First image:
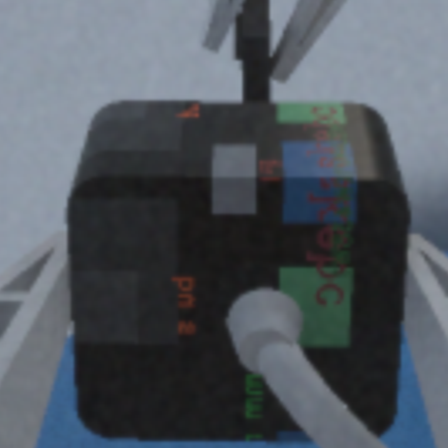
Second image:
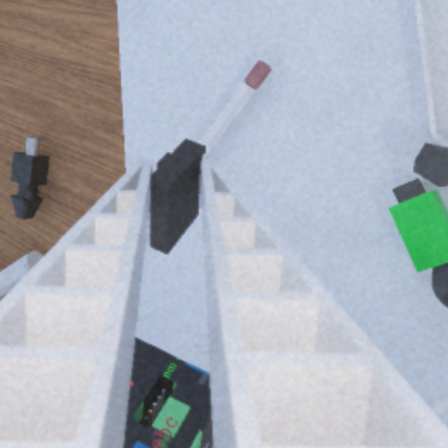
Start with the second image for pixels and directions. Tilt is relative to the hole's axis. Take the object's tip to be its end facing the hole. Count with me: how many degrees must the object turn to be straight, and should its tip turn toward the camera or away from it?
7.7 degrees, toward the camera.
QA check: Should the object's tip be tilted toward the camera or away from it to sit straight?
The tip should be tilted 7.7° toward the camera.
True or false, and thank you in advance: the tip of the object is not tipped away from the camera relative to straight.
False
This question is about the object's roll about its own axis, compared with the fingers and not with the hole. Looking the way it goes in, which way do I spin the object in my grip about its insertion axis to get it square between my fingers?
Counterclockwise
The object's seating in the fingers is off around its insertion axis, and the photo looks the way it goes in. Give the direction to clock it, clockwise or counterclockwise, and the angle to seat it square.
counterclockwise, 29.4°
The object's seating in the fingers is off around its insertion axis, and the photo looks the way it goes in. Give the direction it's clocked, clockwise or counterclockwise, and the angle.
clockwise, 29.4°
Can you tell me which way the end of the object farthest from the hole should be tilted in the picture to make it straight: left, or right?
Right
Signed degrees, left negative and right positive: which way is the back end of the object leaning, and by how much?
-3.0°
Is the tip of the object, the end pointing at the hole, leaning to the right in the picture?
Yes
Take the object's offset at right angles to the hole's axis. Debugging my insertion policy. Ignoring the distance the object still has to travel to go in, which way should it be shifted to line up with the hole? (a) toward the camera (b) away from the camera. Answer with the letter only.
a
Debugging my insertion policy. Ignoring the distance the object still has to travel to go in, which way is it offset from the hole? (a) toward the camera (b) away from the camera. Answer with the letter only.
b
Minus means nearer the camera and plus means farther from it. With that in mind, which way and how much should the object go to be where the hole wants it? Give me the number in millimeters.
-1.8 mm
